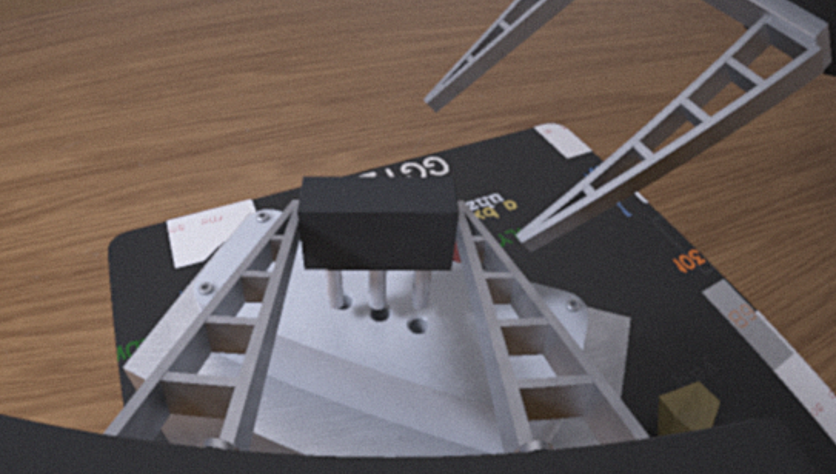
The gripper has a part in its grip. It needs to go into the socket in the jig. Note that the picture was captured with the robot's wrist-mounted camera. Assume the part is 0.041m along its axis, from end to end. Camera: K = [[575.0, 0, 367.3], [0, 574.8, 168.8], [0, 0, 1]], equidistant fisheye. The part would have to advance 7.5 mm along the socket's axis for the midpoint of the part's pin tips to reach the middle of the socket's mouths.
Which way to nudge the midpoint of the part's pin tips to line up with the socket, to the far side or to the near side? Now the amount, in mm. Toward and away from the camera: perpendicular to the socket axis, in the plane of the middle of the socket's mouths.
far side, 2.3 mm
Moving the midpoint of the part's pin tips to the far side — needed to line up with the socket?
yes
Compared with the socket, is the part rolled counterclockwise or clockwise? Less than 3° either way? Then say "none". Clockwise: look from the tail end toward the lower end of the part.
counterclockwise
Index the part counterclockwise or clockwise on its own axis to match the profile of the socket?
clockwise
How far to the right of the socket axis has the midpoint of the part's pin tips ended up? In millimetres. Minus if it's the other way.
-0.8
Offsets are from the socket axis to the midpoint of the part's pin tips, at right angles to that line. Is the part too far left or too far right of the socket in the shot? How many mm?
Left, 0.8 mm
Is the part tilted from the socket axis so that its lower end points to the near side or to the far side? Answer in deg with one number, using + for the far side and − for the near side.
0
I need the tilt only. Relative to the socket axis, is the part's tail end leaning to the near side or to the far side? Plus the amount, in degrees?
0°
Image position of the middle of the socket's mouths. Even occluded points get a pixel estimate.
(380, 312)
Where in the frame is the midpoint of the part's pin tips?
(377, 303)
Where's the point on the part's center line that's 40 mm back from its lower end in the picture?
(378, 196)
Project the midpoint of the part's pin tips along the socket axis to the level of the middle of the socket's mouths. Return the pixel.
(377, 318)
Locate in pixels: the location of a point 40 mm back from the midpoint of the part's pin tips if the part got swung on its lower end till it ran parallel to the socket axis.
(378, 196)
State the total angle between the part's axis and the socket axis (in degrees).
0°
